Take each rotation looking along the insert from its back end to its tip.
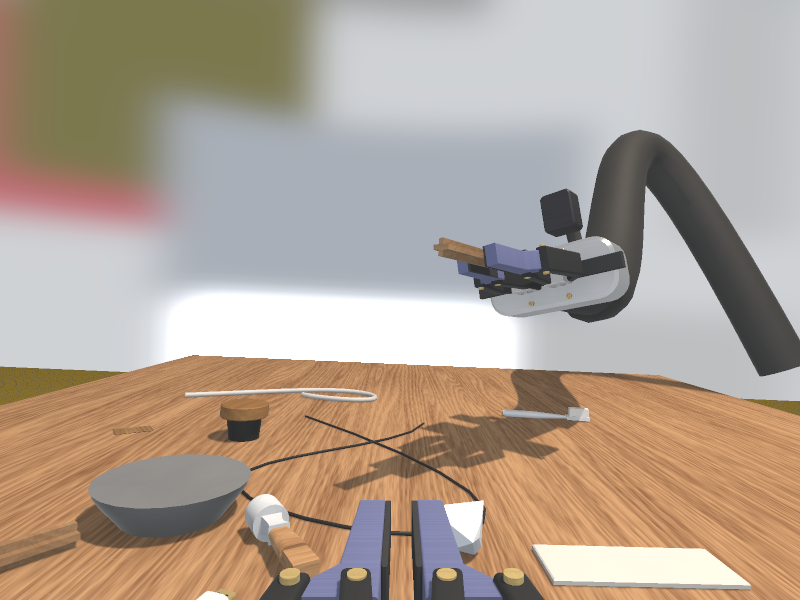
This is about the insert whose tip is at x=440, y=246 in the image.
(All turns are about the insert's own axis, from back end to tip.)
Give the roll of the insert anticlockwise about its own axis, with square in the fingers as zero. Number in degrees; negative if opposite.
+13

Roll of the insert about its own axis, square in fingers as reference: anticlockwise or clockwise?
Anticlockwise
